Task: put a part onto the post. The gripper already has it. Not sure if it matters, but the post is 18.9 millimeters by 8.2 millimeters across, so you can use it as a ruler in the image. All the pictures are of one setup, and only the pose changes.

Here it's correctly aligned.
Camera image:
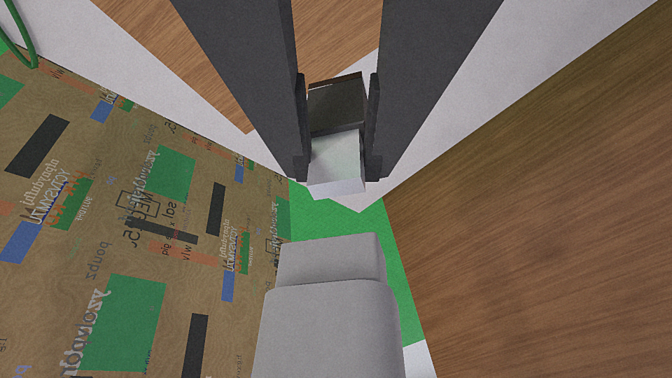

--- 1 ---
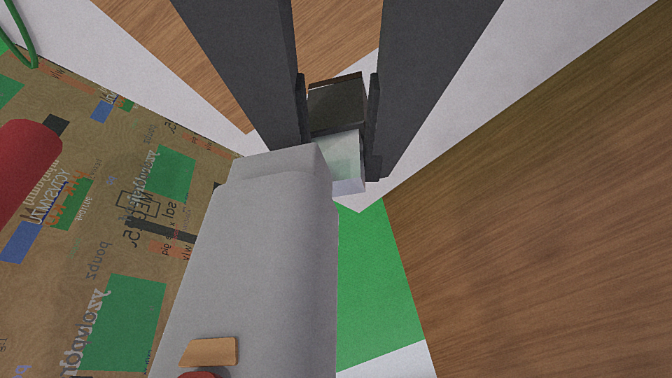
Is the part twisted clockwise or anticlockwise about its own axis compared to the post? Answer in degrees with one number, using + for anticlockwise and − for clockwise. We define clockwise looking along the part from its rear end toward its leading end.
+1
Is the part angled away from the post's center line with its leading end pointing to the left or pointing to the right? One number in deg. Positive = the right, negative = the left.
0
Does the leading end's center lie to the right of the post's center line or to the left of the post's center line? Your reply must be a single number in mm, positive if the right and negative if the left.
-17.6
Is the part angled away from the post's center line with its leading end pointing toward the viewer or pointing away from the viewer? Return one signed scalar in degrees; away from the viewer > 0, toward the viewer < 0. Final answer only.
0
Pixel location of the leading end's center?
[284, 169]
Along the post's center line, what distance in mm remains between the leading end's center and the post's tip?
0.7 mm

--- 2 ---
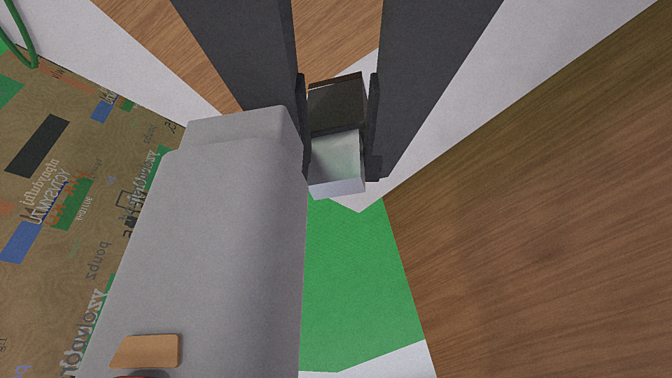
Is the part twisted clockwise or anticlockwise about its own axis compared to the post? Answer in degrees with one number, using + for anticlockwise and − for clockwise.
-4
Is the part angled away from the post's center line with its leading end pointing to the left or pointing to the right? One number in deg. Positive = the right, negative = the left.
-2
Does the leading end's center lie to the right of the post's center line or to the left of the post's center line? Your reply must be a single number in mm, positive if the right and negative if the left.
-28.9
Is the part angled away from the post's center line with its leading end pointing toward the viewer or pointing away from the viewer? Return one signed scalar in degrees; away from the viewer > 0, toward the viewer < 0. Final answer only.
-6
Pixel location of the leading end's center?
[248, 134]
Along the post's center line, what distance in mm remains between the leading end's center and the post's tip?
1.3 mm
